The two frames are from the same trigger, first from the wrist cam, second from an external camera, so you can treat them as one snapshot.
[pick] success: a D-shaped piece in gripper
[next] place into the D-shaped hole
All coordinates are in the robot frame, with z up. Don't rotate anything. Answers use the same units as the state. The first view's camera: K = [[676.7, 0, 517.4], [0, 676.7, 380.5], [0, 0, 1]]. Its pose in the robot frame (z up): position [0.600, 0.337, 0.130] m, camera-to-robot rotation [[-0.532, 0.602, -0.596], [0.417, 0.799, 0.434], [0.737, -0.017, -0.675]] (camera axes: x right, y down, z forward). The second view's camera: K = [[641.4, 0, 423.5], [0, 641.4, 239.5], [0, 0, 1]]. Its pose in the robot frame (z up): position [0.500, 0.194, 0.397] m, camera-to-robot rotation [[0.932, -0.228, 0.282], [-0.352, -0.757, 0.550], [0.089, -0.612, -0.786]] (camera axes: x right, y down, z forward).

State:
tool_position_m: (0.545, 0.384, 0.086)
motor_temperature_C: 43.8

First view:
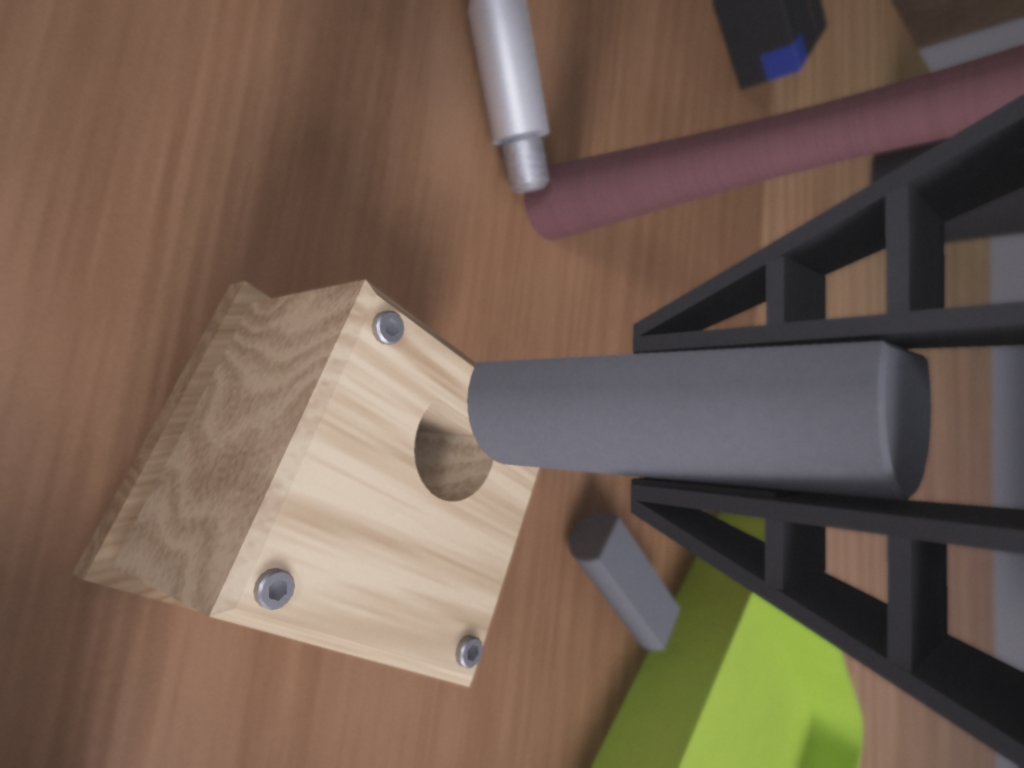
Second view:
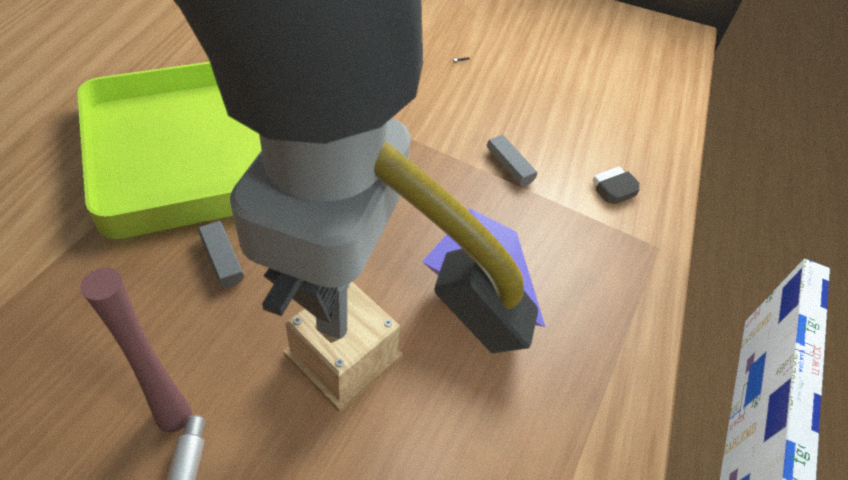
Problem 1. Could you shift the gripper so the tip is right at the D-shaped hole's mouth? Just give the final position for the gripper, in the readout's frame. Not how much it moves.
(0.545, 0.394, 0.068)

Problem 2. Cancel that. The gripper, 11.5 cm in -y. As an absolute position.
(0.545, 0.269, 0.086)
